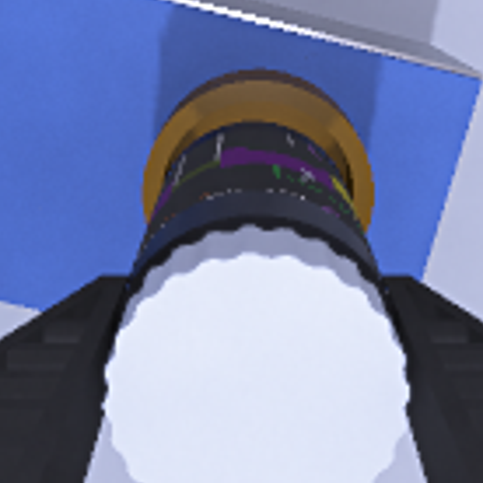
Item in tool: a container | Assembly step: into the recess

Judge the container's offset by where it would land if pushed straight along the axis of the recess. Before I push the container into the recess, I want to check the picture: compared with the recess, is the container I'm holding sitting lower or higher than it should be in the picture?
higher
